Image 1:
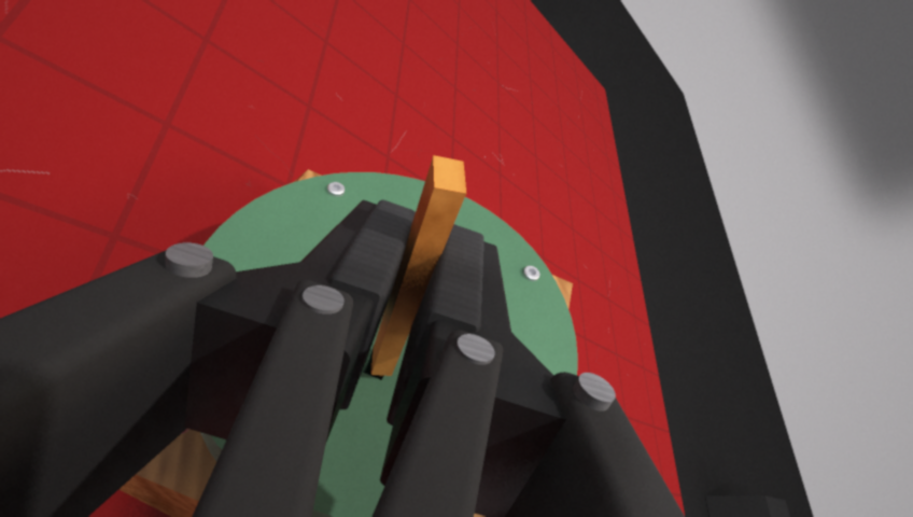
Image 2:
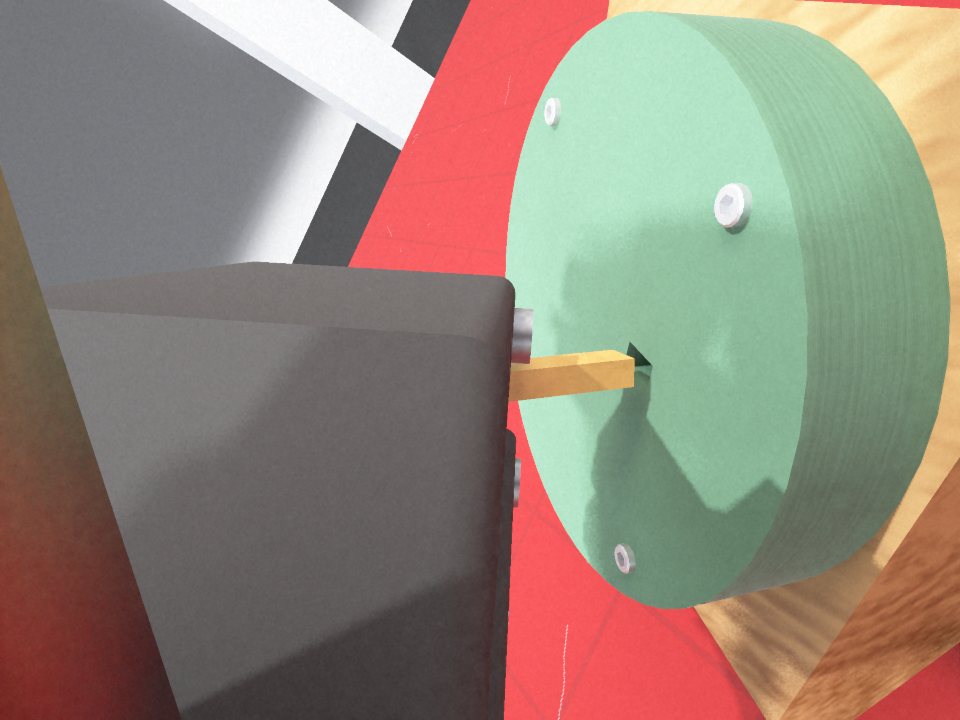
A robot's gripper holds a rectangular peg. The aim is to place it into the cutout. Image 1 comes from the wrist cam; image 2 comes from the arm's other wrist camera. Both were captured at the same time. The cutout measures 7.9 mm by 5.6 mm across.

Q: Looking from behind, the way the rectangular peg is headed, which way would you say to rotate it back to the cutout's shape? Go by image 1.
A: Clockwise.
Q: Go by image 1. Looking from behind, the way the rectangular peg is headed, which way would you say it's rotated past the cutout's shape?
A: Counterclockwise.
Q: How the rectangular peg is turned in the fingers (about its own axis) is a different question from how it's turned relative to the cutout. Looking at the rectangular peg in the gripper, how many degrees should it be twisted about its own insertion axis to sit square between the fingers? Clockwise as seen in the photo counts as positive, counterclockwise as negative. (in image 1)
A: 14°
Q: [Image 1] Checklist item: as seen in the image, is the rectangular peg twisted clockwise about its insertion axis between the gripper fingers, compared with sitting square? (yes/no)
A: No
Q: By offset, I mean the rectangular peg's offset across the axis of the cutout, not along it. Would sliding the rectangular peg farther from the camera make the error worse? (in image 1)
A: No
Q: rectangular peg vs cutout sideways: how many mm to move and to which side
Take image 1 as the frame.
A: 1.0 mm, left
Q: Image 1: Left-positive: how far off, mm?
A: -1.0 mm
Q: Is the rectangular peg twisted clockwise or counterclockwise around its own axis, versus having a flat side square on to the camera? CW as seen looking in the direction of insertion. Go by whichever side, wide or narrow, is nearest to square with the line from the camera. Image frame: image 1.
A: counterclockwise
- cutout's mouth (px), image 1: (377, 362)
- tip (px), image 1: (382, 361)
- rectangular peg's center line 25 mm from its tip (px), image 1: (403, 302)
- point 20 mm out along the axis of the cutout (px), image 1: (392, 318)
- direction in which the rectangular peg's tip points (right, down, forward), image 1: [-0.28, 0.63, 0.73]
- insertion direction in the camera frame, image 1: [-0.28, 0.63, 0.73]
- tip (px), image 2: (623, 367)
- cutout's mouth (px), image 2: (637, 367)
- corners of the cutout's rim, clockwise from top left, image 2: (629, 341), (653, 366), (645, 394), (623, 367)
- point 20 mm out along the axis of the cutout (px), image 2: (526, 379)
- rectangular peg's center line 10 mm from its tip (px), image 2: (567, 373)
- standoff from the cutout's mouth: 3.6 mm
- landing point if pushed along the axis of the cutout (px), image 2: (642, 365)
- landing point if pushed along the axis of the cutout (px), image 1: (379, 368)
